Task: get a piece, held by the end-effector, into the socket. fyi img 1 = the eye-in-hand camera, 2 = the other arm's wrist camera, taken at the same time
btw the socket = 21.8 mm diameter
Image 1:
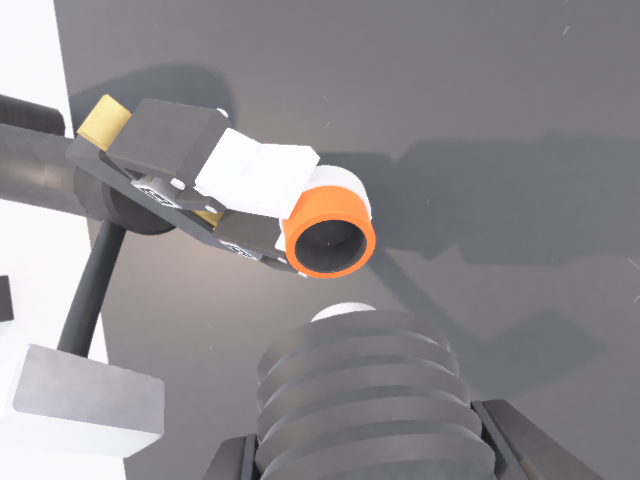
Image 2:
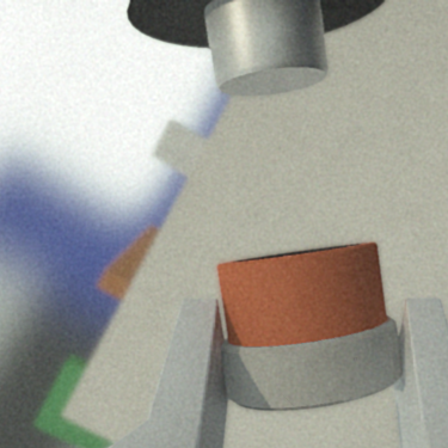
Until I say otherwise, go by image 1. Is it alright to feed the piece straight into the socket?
Yes. It's lined up and straight, so slide it straight in.
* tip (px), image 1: (345, 325)
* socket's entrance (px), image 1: (330, 248)
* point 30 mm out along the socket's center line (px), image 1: (346, 328)
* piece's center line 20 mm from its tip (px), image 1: (359, 401)
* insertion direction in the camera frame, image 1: [-0.11, -0.67, 0.74]
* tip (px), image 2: (273, 83)
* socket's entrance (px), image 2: (297, 252)
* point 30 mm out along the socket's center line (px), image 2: (272, 78)
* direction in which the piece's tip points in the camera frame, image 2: [0.14, 0.99, 0.09]
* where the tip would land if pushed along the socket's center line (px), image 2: (297, 252)
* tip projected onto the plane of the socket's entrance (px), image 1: (330, 248)
